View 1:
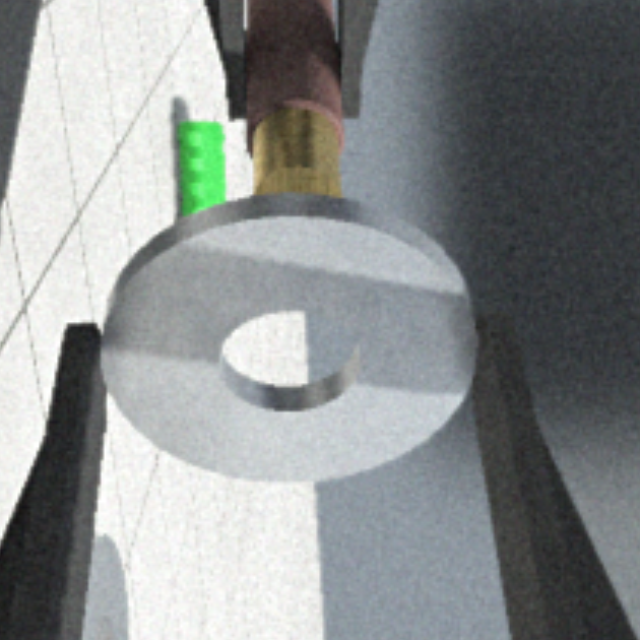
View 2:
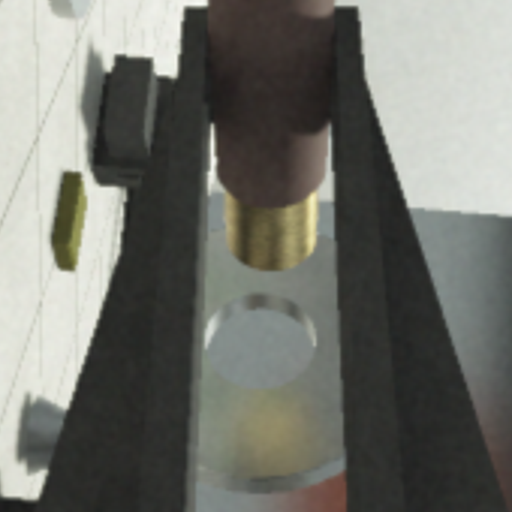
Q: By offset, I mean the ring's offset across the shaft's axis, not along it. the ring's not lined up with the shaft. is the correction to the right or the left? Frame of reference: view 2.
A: to the right
